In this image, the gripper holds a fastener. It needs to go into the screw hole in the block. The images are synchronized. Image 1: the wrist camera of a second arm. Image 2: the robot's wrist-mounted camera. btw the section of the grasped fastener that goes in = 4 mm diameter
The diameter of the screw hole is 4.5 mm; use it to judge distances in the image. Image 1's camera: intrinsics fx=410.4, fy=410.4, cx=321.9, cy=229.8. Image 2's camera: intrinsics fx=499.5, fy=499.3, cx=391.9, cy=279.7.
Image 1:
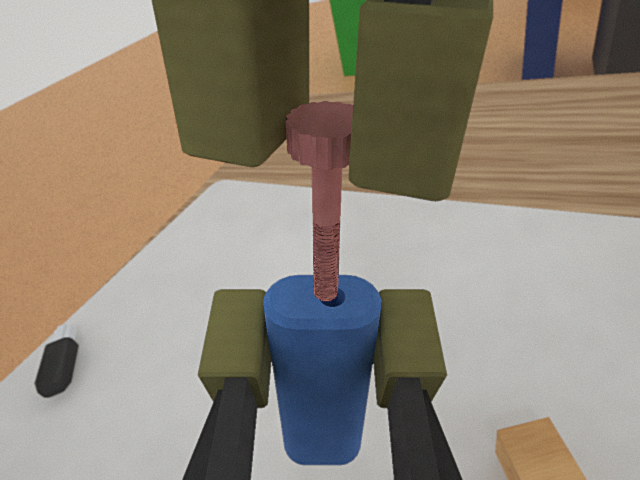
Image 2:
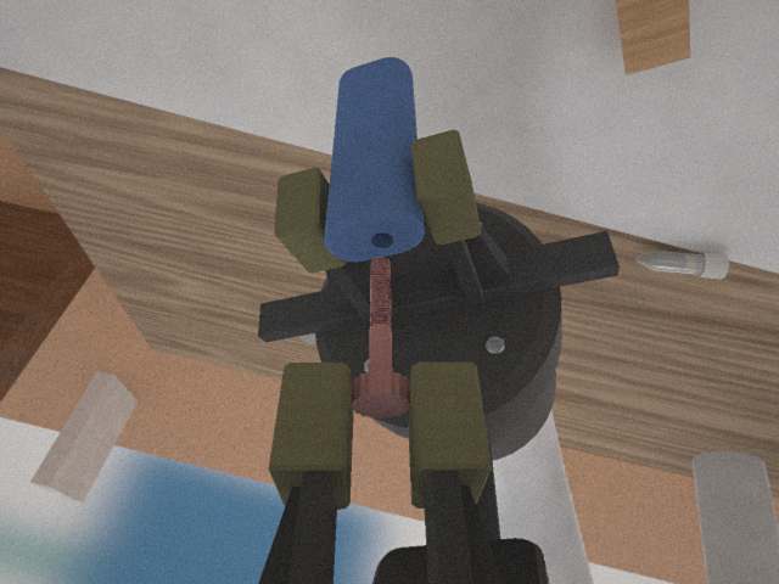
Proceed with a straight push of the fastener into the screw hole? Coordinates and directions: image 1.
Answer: Not yet. Shift the fastener 1.1 mm to the right and 2.3 mm away from the viewer. Then slide it straight in.
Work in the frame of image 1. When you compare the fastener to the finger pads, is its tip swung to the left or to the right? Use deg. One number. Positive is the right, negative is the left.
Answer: 0.0
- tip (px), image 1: (325, 292)
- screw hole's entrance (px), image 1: (332, 296)
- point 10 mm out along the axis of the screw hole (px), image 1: (333, 254)
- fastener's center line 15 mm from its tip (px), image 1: (326, 220)
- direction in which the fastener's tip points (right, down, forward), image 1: [0.00, 0.76, 0.65]
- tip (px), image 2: (380, 263)
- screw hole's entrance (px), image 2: (382, 240)
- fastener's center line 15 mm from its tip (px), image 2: (380, 327)
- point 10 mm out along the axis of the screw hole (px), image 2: (382, 280)
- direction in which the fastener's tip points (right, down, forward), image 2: [-0.02, -0.78, 0.62]
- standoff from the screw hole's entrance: 3.7 mm
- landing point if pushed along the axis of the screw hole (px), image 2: (380, 249)
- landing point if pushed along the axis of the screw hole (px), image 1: (325, 307)
